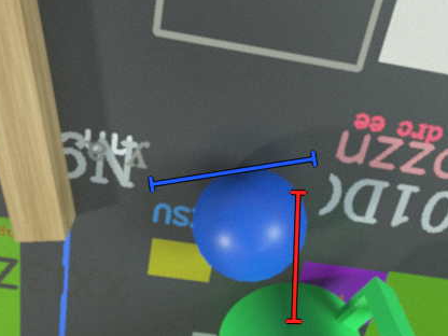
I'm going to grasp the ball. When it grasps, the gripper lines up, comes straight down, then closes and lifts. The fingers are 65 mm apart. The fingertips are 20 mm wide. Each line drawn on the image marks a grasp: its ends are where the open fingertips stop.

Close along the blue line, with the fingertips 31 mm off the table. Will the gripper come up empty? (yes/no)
yes
